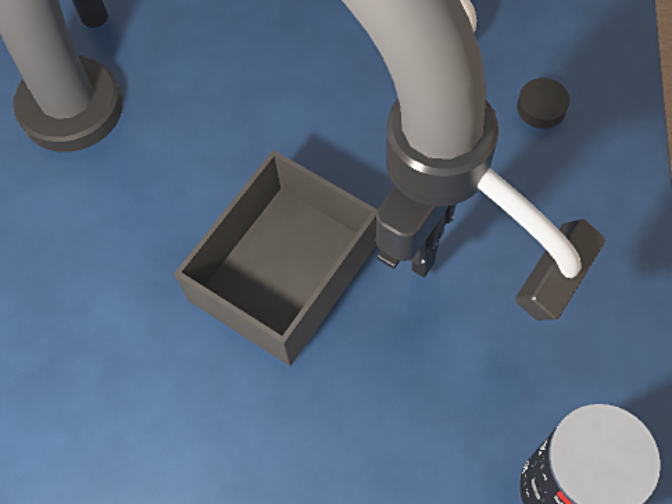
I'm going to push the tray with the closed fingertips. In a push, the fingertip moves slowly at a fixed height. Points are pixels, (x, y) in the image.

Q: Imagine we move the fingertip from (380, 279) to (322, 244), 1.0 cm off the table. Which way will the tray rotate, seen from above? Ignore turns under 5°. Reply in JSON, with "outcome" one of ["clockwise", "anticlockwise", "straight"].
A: {"outcome": "anticlockwise"}
